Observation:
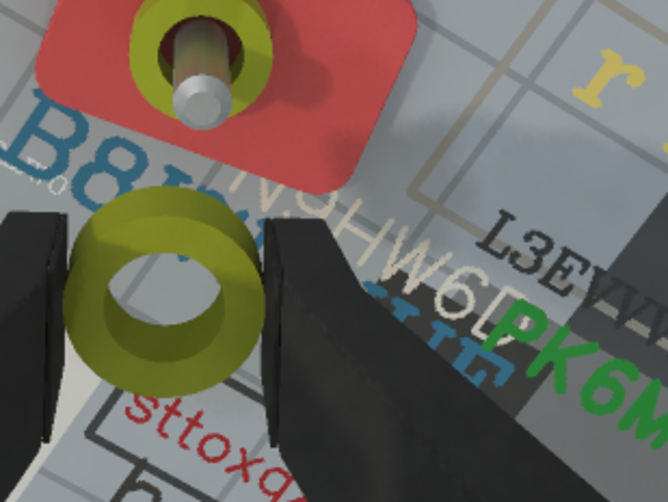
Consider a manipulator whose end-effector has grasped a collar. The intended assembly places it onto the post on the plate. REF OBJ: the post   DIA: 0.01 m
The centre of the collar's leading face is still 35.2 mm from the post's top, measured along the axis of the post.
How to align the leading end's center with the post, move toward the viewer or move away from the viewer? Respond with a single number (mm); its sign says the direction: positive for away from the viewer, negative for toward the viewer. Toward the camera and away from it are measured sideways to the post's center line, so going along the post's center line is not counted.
-5.4

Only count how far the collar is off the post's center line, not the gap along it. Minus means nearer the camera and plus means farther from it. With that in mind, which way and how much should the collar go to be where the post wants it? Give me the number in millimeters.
-5.4 mm

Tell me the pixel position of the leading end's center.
(164, 272)

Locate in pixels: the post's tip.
(202, 108)

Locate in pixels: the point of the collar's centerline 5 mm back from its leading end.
(164, 296)

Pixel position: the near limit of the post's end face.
(202, 91)

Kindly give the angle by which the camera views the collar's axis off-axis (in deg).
35.1

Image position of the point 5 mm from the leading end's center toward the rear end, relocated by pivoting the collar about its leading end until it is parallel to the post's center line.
(164, 297)

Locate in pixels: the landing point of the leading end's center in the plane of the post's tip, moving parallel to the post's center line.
(168, 138)
